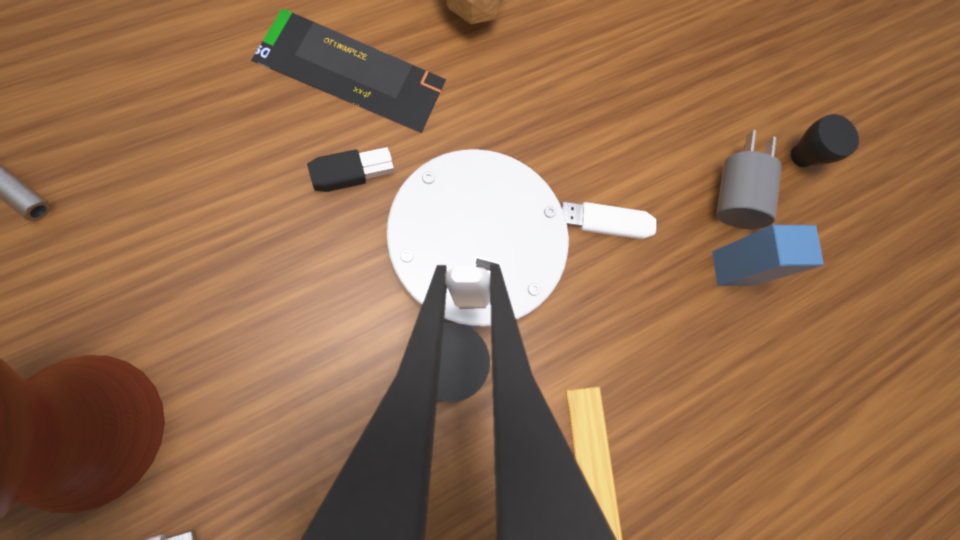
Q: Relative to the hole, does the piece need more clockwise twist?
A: Yes.
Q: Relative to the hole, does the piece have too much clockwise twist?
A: No.
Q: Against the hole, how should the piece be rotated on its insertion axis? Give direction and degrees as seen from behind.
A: Clockwise 13°
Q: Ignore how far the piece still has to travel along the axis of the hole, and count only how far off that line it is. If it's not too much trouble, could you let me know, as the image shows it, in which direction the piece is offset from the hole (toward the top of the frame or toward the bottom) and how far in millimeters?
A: Toward the bottom of the frame, 23.3 mm
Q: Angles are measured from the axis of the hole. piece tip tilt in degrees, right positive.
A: 11
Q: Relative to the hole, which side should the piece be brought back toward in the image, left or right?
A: Right
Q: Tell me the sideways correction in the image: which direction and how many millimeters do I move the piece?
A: Right, 10.5 mm
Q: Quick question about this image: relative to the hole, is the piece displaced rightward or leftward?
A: It's displaced leftward.
